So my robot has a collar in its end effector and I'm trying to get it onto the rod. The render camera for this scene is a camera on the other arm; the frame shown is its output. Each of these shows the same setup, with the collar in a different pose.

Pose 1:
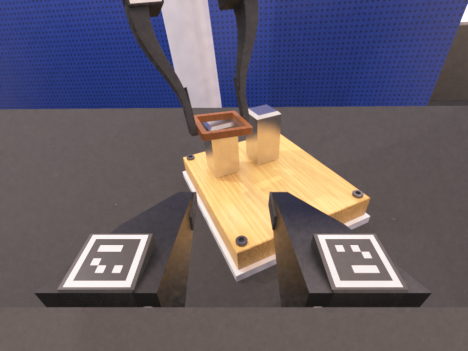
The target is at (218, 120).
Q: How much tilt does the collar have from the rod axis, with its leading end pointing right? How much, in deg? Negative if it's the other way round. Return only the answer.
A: -4
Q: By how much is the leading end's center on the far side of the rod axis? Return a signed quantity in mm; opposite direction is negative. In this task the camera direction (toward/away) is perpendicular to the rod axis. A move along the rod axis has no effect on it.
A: -15.9
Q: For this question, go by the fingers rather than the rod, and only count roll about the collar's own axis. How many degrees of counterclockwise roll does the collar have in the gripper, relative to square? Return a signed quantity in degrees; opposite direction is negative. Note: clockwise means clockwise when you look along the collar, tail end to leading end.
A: -6
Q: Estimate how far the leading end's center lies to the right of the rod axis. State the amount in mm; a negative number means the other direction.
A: 0.9
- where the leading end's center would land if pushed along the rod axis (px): (220, 130)

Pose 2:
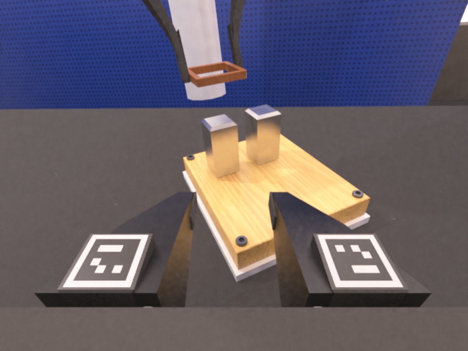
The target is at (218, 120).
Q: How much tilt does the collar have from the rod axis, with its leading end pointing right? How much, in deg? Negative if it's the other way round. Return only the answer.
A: 0
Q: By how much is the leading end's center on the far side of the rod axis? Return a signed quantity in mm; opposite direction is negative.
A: 0.0
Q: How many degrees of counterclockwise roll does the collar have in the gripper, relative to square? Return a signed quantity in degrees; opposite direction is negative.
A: 0
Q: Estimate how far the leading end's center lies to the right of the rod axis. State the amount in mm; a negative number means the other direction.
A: 0.0
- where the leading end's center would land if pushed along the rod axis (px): (218, 120)

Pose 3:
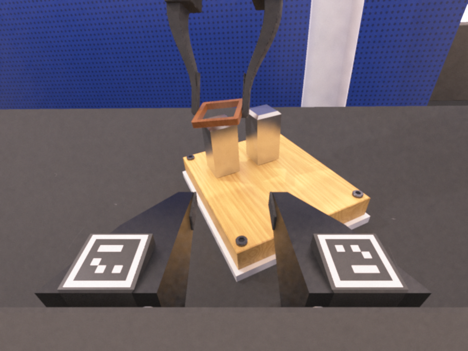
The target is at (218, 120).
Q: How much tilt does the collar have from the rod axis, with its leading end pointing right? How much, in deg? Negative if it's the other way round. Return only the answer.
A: 6
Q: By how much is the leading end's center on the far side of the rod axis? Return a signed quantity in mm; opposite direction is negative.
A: 1.3
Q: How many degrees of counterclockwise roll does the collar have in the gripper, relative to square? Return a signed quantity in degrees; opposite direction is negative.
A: 5
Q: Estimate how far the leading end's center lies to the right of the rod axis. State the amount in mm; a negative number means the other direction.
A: 1.5
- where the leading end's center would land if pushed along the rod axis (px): (220, 119)

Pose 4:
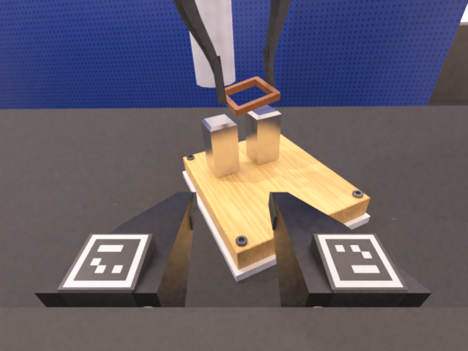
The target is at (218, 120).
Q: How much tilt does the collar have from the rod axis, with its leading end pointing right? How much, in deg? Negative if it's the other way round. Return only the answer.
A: 6
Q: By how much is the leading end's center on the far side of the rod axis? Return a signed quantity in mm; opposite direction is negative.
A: 2.0
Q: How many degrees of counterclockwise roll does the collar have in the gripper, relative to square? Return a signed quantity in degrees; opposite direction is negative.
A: 1
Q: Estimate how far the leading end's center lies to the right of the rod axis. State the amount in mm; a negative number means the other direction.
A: 21.1
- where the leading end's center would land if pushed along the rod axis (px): (248, 117)
